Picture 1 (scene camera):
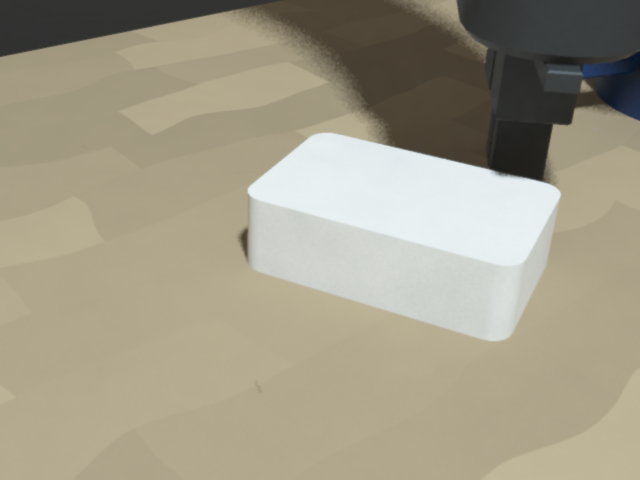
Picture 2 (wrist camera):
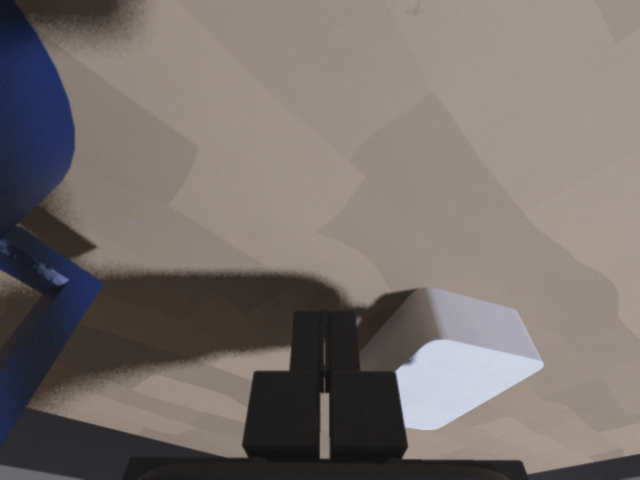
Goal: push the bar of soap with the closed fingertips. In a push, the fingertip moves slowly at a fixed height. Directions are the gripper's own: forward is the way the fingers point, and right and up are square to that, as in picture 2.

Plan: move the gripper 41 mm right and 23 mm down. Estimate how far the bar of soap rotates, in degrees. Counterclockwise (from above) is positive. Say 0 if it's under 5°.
-16

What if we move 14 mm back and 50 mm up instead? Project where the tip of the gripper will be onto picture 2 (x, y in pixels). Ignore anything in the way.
(324, 261)

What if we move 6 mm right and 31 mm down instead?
(336, 359)

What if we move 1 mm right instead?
(326, 321)

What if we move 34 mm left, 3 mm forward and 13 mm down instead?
(246, 333)

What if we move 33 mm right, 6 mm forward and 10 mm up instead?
(406, 293)
